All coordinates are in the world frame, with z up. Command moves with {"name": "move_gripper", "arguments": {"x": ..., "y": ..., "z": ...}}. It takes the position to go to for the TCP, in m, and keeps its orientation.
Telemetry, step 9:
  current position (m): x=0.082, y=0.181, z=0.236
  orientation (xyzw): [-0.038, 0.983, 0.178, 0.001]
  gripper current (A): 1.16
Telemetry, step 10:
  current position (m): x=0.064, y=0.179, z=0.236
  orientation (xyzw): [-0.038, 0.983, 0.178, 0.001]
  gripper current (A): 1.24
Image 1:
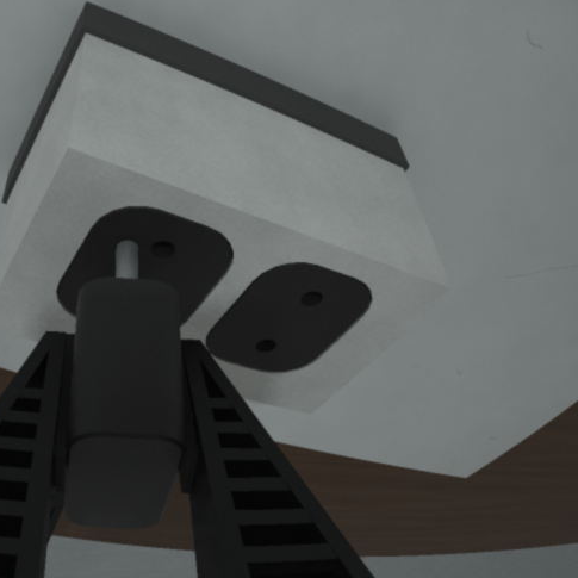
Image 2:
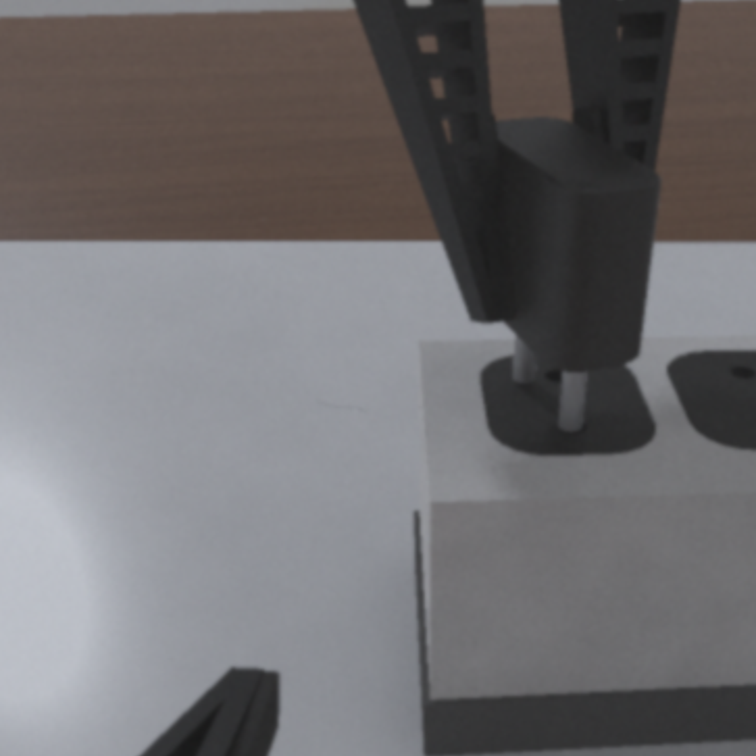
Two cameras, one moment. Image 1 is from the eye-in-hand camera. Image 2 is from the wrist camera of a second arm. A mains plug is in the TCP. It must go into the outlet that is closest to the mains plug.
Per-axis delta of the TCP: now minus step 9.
x=-0.018, y=-0.002, z=0.000
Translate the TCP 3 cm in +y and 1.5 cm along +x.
{"name": "move_gripper", "arguments": {"x": 0.079, "y": 0.209, "z": 0.236}}
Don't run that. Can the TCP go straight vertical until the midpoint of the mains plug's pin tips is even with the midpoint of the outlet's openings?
{"name": "move_gripper", "arguments": {"x": 0.064, "y": 0.179, "z": 0.236}}
